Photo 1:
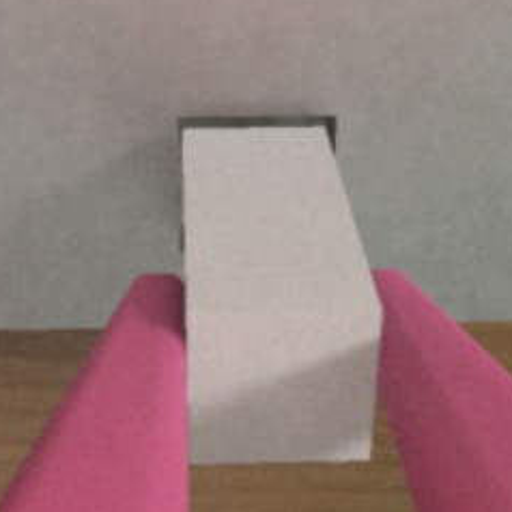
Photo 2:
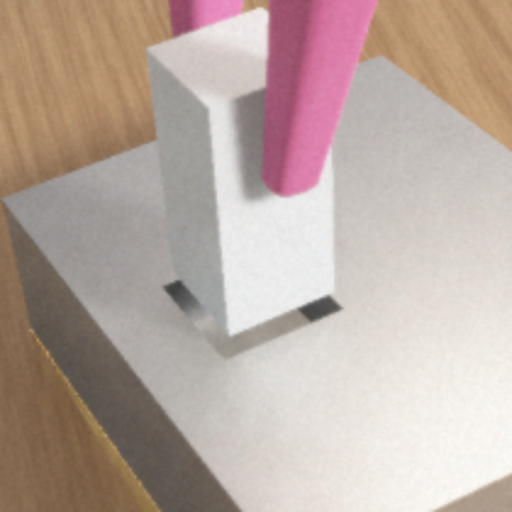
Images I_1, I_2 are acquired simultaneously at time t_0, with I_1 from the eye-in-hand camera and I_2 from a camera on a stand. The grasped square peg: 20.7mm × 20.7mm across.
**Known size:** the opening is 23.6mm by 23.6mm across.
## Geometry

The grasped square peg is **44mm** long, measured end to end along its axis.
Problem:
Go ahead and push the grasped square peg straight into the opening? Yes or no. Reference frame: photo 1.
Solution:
Yes. It's lined up and straight, so push it straight in.
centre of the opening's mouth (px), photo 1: (256, 186)
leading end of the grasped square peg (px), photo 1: (252, 190)
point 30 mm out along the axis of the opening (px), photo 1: (273, 304)
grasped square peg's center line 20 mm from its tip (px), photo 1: (263, 265)
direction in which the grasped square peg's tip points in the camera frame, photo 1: [-0.03, -0.42, 0.91]
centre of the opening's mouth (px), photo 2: (250, 297)
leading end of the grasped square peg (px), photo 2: (252, 281)
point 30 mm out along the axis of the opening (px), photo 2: (239, 153)
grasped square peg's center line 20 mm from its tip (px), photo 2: (245, 187)
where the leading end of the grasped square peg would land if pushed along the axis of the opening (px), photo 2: (253, 293)
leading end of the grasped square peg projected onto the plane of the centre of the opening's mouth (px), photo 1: (251, 181)
